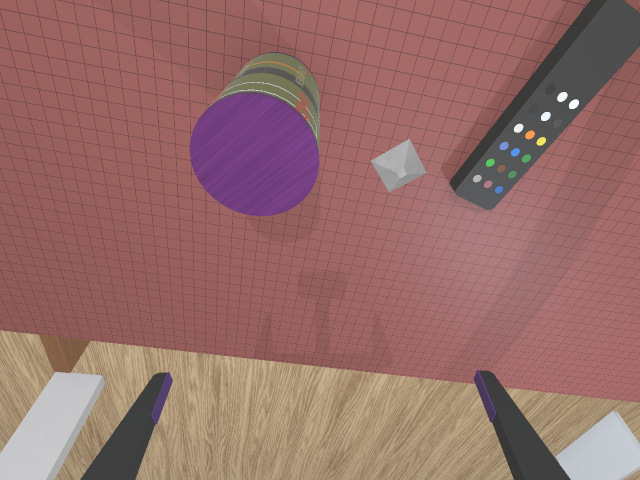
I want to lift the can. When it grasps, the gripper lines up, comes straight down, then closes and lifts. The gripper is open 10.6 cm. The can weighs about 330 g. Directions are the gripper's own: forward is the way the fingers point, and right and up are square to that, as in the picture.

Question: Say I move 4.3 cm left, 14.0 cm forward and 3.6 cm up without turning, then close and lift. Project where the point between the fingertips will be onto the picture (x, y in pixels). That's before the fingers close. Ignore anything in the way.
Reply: (250, 135)

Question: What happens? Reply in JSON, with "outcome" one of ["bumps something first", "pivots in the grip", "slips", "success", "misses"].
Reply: {"outcome": "success"}

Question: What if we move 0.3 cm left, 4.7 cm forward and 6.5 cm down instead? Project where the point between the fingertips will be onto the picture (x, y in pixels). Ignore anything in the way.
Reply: (317, 369)

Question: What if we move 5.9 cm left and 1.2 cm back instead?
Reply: (140, 410)

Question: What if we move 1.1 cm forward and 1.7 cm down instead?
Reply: (322, 375)

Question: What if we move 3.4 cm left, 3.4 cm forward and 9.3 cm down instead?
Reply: (265, 417)

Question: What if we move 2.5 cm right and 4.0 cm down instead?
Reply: (384, 431)

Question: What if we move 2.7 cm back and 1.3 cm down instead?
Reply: (323, 476)

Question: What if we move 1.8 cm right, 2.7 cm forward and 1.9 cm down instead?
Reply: (363, 345)
